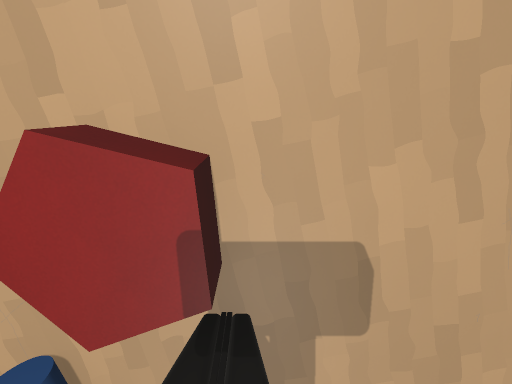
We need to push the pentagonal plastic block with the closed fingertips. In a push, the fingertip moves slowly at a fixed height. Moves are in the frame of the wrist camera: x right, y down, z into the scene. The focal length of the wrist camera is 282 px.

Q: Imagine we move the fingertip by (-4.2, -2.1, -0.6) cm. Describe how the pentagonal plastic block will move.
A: It slides, and turns clockwise by about 30° (seen from above).

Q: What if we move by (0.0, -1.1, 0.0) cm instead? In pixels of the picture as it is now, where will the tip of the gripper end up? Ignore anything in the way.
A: (227, 294)
